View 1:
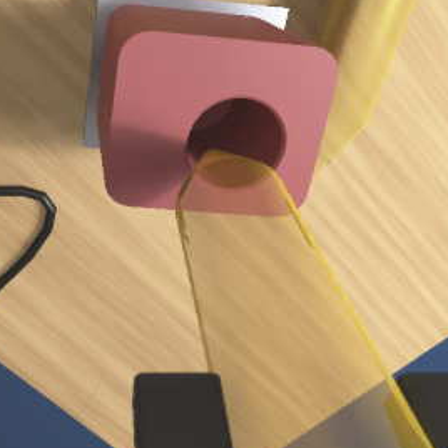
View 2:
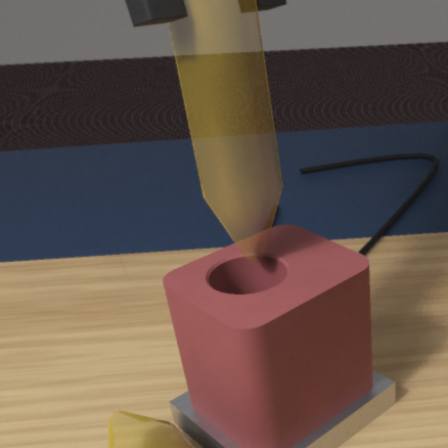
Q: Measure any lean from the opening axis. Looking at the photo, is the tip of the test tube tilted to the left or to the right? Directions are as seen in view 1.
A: To the right.
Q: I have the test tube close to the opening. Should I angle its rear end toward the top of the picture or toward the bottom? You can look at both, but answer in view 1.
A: Top
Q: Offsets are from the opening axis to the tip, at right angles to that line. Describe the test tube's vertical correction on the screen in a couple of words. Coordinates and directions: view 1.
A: Move it up
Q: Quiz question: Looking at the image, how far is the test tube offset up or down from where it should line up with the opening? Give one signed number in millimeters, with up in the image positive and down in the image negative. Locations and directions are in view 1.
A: -3.4 mm
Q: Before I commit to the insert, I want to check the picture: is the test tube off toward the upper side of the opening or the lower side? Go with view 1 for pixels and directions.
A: It's off toward the lower side in the picture.
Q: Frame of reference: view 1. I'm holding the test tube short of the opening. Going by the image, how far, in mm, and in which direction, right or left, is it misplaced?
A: 7.1 mm, left
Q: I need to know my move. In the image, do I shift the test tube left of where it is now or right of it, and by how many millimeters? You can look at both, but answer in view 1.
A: Right of it, 7.1 mm
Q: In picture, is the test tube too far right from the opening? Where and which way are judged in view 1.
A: No
